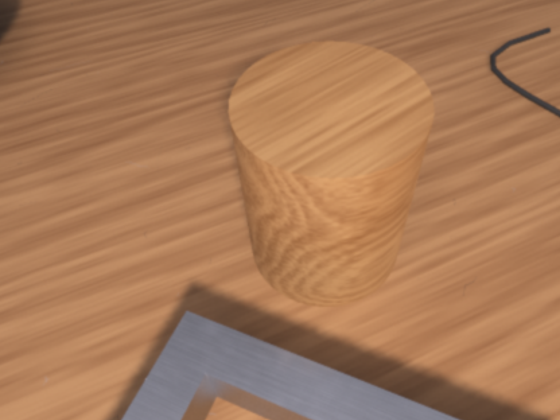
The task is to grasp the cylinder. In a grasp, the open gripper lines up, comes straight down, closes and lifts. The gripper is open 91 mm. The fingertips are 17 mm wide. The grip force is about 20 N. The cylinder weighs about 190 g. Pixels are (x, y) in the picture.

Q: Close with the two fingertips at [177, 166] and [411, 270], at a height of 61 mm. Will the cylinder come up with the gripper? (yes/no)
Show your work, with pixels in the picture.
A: Way in: clear.
The fingers overlap it by 24 mm from their tips.
They meet a corner or a slope.
That's too steep for friction to hold.
Answer: no
